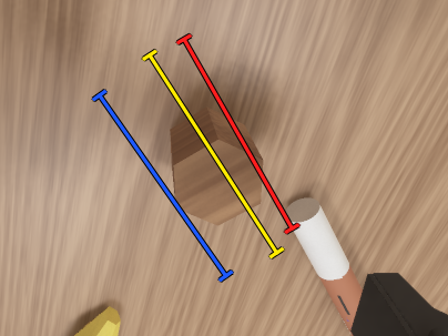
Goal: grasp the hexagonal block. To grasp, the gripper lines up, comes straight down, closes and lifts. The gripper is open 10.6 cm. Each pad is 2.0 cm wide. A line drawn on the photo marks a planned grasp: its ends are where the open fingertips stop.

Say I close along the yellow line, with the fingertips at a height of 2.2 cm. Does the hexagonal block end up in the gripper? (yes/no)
yes
